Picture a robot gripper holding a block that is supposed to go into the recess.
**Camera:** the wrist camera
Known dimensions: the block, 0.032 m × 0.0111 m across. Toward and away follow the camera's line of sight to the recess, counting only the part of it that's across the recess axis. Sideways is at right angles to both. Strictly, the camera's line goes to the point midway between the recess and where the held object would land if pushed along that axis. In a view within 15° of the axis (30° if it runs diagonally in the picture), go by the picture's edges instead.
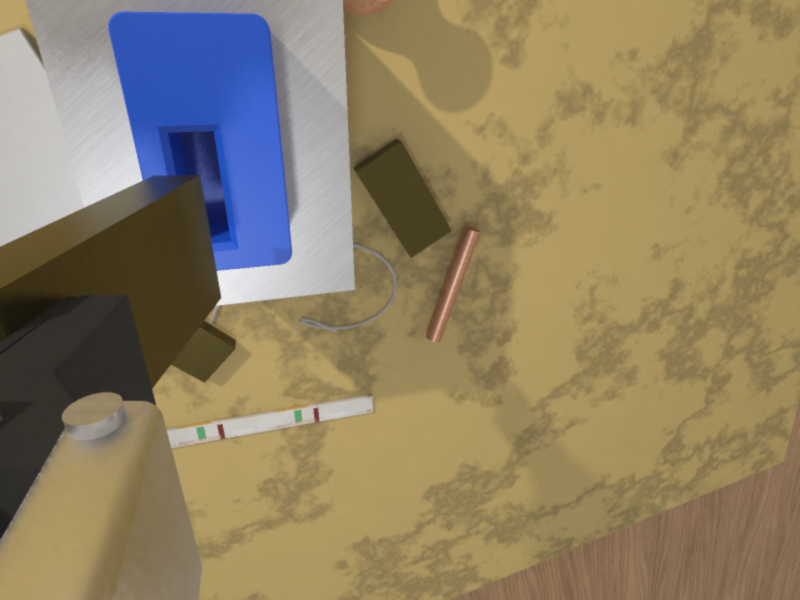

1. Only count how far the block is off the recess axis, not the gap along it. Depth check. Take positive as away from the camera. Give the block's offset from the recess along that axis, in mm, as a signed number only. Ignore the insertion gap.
+5.6

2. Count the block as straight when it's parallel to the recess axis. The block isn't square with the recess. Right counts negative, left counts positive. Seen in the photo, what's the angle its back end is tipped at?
14.9°

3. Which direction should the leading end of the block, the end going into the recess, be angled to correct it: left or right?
left

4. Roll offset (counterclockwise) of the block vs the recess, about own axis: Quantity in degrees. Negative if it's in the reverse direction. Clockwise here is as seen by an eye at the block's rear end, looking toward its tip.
0.5
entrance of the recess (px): [200, 192]
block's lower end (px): [189, 239]
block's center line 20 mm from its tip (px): [154, 269]
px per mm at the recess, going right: 3.8
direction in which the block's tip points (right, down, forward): [0.00, -0.43, 0.90]
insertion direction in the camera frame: [-0.26, -0.44, 0.86]
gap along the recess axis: 25.2 mm
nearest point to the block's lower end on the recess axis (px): [193, 218]
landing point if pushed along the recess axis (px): [197, 210]
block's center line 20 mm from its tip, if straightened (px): [181, 270]
